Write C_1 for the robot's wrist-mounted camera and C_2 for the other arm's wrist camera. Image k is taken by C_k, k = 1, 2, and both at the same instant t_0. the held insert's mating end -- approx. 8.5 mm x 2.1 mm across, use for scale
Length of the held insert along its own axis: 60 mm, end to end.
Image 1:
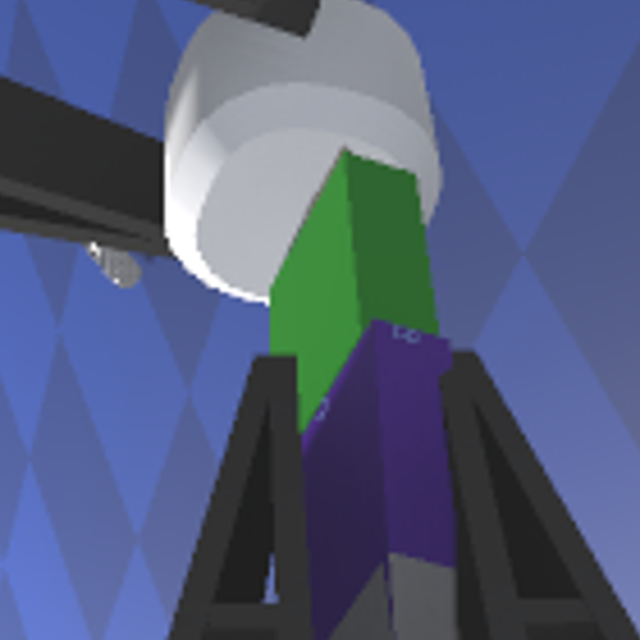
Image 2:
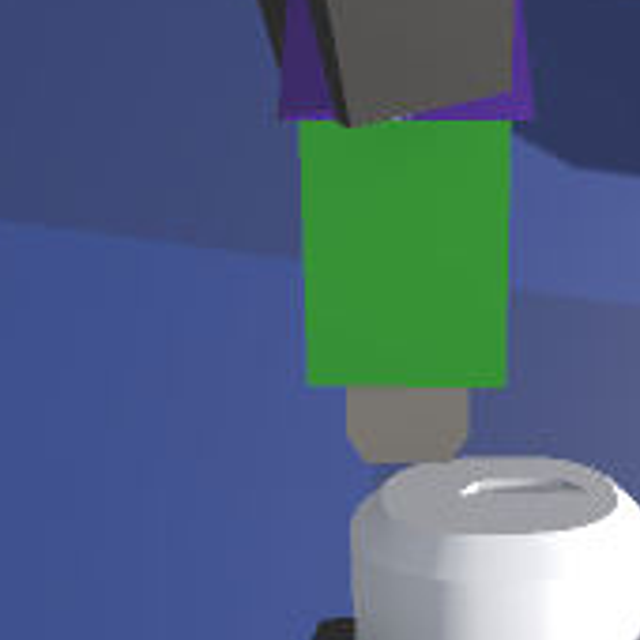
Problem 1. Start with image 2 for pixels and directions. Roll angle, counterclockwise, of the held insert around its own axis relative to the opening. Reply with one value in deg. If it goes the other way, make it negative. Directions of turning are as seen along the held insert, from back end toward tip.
-2.4
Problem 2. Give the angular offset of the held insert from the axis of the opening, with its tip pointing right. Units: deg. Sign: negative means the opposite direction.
-1.1
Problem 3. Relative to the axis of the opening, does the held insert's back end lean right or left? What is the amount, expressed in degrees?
1.1° right
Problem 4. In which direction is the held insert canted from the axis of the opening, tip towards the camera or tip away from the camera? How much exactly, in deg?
0.5° away
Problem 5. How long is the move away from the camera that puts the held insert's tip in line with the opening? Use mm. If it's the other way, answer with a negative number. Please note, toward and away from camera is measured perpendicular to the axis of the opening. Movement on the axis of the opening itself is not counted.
1.5
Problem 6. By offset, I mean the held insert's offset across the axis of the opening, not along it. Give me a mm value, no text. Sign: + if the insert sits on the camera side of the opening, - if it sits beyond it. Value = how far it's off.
1.5
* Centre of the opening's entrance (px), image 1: (310, 241)
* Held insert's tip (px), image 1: (335, 178)
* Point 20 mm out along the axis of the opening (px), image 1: (327, 431)
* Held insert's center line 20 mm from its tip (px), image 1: (352, 374)
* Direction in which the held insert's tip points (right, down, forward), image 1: [0.02, -0.62, 0.78]
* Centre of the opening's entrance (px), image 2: (521, 486)
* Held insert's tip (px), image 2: (408, 459)
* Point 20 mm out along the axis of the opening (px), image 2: (522, 209)
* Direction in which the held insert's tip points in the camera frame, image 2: [0.01, 0.93, 0.36]
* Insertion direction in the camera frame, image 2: [0.03, 0.93, 0.36]
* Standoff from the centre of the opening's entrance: 2.7 mm
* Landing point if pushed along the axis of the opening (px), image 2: (408, 495)
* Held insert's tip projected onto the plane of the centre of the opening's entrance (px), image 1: (333, 155)
